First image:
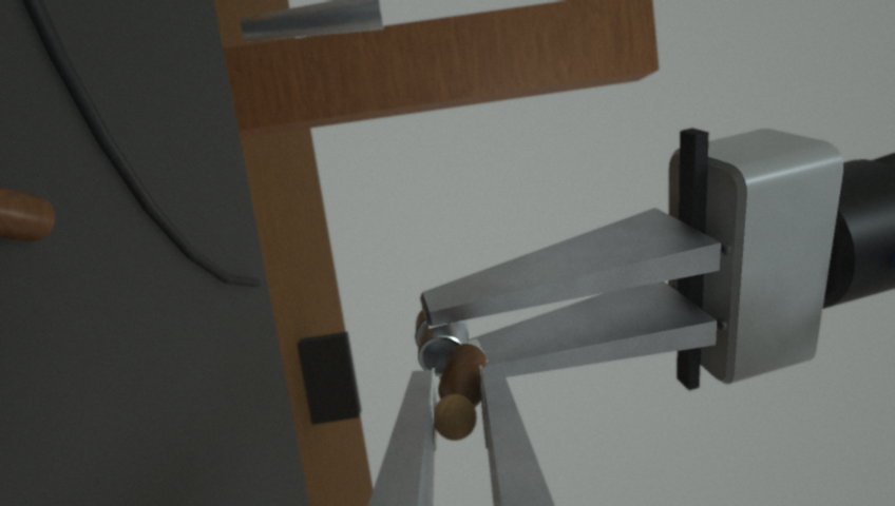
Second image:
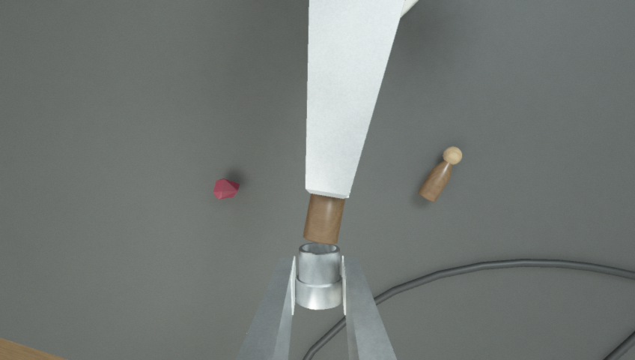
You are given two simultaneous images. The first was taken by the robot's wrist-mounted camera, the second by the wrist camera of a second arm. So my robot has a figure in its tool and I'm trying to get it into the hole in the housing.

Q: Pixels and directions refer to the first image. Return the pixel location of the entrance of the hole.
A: [442, 357]
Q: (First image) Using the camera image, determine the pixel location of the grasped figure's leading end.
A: [466, 361]
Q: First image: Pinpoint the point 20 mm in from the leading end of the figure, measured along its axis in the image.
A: [460, 389]
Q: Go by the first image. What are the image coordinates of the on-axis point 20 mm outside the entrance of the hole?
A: [443, 391]
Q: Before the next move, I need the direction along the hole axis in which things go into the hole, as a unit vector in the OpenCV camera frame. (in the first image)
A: [-0.02, -0.40, 0.92]
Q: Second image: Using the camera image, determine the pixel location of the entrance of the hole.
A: [319, 247]
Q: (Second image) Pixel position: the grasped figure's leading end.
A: [319, 240]
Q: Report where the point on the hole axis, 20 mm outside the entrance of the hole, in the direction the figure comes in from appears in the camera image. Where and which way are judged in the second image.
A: [319, 203]
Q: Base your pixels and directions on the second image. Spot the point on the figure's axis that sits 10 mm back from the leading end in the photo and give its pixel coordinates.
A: [324, 217]
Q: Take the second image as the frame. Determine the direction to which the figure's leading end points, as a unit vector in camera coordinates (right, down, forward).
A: [-0.18, 0.98, -0.02]
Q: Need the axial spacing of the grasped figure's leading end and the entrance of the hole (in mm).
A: 6 mm
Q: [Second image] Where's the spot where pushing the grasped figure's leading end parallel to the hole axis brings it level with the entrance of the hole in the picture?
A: [319, 253]
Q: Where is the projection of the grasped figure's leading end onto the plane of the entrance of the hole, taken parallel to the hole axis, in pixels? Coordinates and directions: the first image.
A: [465, 352]
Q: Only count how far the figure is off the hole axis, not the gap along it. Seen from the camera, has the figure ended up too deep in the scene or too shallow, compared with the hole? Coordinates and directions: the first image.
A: Too shallow
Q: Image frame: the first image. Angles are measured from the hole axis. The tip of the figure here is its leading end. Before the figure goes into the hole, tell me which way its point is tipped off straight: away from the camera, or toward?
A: Away
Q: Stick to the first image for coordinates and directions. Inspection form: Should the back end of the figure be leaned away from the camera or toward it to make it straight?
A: The back end should be leaned 9° away from the camera.
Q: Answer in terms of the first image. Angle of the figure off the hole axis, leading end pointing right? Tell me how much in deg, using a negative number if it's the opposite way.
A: 8
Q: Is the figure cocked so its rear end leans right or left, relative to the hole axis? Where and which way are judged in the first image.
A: Left
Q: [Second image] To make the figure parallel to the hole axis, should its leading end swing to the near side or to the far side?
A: Far side
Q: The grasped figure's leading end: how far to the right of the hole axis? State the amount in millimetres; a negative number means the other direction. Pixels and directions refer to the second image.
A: 0
